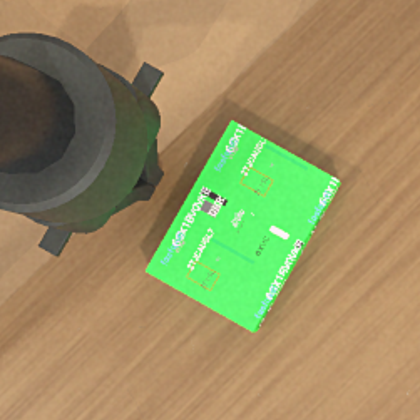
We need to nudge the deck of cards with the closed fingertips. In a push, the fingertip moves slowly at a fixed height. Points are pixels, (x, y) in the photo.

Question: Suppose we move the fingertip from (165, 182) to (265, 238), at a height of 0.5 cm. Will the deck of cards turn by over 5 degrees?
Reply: No
